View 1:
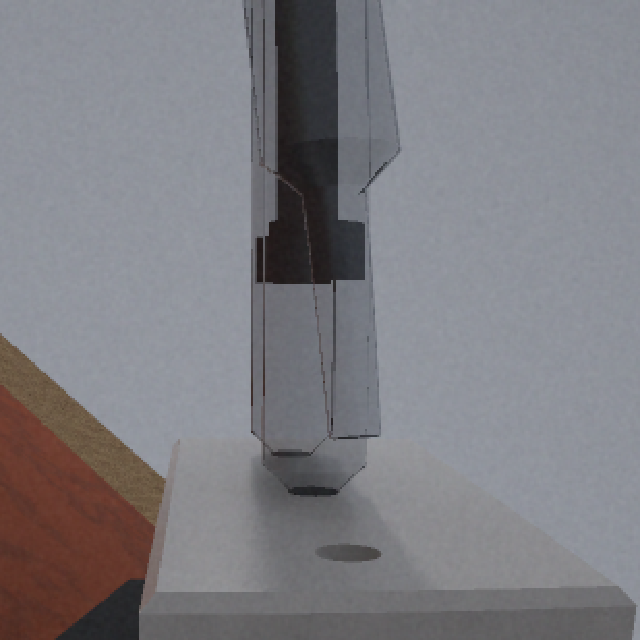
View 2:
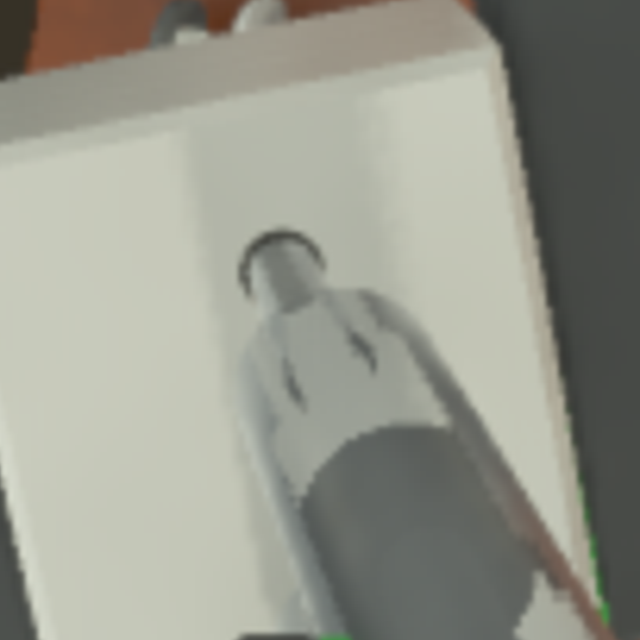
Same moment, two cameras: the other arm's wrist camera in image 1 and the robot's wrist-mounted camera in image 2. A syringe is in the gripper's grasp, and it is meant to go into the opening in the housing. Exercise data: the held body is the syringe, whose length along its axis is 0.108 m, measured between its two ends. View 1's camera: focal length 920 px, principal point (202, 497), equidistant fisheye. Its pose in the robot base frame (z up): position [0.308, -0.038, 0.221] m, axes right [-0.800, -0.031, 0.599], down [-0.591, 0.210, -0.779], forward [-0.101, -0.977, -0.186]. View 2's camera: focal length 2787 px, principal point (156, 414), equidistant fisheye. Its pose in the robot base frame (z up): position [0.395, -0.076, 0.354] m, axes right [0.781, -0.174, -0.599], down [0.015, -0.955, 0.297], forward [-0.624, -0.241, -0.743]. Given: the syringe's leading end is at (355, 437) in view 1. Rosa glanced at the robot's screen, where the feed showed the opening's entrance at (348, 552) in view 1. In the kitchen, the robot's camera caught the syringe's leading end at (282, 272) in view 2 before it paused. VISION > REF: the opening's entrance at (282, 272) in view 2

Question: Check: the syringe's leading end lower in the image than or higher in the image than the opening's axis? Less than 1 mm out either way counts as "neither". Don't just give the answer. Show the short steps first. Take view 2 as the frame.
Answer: Tip at (282, 272), opening at (282, 272)
Gap along the axis ≈ 10.1 mm
Pushed straight in, it lands at (277, 242)
Its miss has a component of 29.9 px up in the image
Scale that way ≈ 14.99 px/mm
Offset = 29.9 / 14.99 = 2.0 mm
=> Higher

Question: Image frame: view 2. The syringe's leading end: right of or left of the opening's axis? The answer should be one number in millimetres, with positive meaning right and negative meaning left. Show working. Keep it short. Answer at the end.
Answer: Tip at (282, 272), opening at (282, 272)
Gap along the axis ≈ 10.1 mm
Pushed straight in, it lands at (277, 242)
Its miss has a component of 5.2 px left
Scale that way ≈ 15.27 px/mm
Offset = 5.2 / 15.27 = 0.3 mm
=> -0.3

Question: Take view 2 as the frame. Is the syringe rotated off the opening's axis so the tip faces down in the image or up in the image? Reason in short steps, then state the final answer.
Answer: Tip at (282, 272)
50 mm back along its center line: (431, 580)
If it were straight, that would be at (319, 494)
The difference has a component of 89.1 px down in the image
At about 21.41 px/mm, that's 89.1 / 21.41 = 4.2 mm
Its tail end leans asin(4.2 / 50) = 5° that way, so its tip points up in the image
=> Up

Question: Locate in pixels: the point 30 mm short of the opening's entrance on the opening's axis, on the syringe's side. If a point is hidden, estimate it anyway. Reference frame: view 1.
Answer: (355, 189)

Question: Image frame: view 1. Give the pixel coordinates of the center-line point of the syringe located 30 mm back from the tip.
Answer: (320, 73)

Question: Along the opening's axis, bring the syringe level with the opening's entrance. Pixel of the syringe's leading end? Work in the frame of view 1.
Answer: (351, 559)

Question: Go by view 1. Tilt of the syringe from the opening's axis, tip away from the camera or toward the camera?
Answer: Toward

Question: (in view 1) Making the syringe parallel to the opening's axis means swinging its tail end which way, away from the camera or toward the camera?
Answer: Toward
